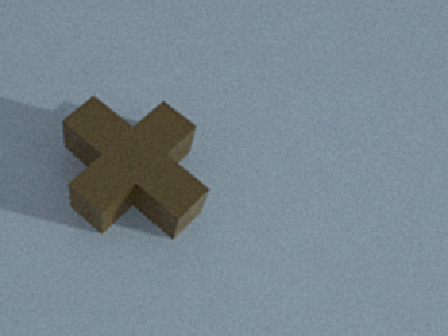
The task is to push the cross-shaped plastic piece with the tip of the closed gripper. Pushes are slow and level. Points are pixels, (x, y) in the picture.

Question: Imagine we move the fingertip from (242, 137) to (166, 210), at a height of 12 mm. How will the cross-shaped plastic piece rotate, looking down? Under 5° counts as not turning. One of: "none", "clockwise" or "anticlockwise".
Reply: clockwise
